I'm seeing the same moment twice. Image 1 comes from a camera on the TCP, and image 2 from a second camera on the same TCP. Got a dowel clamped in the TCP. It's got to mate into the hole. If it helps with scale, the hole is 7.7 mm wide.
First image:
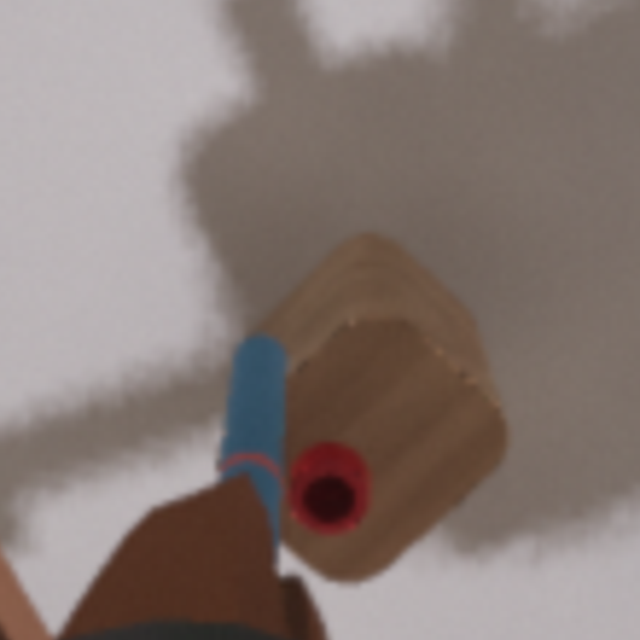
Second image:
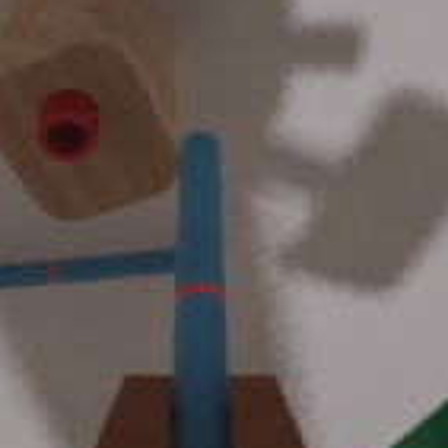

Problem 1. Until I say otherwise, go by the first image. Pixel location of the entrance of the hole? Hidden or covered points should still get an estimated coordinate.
(329, 499)
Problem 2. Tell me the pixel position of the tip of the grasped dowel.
(260, 357)
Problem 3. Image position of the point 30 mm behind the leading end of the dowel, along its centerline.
(251, 450)
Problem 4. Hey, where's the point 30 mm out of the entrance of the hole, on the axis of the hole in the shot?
(328, 595)
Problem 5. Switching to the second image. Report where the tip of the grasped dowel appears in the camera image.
(200, 144)
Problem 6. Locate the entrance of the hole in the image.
(66, 138)
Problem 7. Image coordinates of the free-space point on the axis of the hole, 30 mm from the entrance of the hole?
(52, 251)
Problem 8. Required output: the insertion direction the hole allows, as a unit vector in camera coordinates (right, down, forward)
[-0.06, -0.56, 0.83]
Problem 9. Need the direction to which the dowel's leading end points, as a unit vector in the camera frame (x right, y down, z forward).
[0.00, -0.55, 0.83]
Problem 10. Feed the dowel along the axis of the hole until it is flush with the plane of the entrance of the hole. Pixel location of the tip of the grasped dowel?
(199, 135)
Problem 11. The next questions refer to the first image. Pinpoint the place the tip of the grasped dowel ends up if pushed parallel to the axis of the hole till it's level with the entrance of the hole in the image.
(261, 351)
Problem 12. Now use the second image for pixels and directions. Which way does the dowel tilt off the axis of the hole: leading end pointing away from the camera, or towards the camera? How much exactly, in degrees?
0 degrees
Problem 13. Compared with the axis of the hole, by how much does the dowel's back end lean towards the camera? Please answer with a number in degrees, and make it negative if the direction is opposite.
0
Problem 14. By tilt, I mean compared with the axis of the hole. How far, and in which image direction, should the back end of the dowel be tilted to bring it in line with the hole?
3° to the right
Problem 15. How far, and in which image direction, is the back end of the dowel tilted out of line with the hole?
3° to the left
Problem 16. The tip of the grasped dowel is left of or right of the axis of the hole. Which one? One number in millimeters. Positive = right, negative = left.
+24.4
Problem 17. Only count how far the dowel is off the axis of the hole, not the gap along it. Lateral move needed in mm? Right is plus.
-24.4 mm
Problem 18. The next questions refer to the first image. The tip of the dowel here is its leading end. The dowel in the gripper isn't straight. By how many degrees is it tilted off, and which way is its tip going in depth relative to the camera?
3°, tip toward the camera
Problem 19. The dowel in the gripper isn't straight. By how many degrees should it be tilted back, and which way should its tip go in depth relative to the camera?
3°, tip away from the camera
